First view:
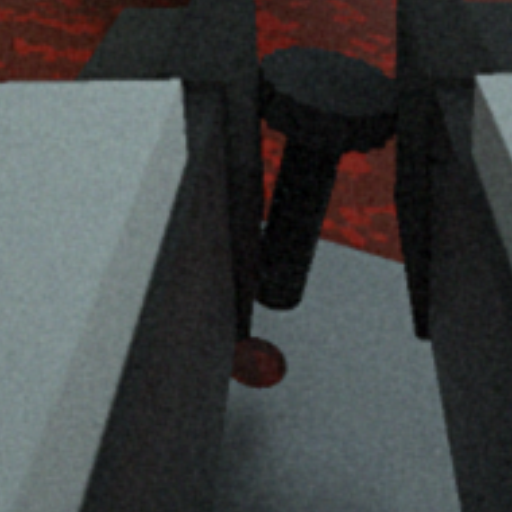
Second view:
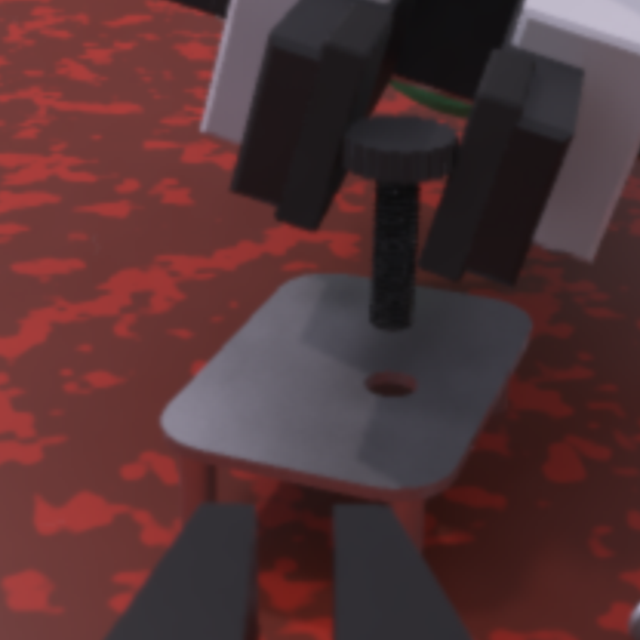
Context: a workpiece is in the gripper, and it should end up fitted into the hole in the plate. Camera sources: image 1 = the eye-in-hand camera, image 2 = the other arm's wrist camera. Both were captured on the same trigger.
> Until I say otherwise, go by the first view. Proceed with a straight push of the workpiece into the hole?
Yes. It's lined up and straight, so push it straight in.
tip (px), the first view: (275, 293)
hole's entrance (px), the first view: (254, 361)
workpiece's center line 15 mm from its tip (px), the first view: (306, 175)
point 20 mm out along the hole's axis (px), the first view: (294, 212)
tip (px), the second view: (391, 322)
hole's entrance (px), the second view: (390, 384)
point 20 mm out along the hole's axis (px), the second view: (397, 248)
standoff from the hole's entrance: 9 mm
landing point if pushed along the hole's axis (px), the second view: (388, 384)
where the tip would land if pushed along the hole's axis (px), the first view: (257, 360)
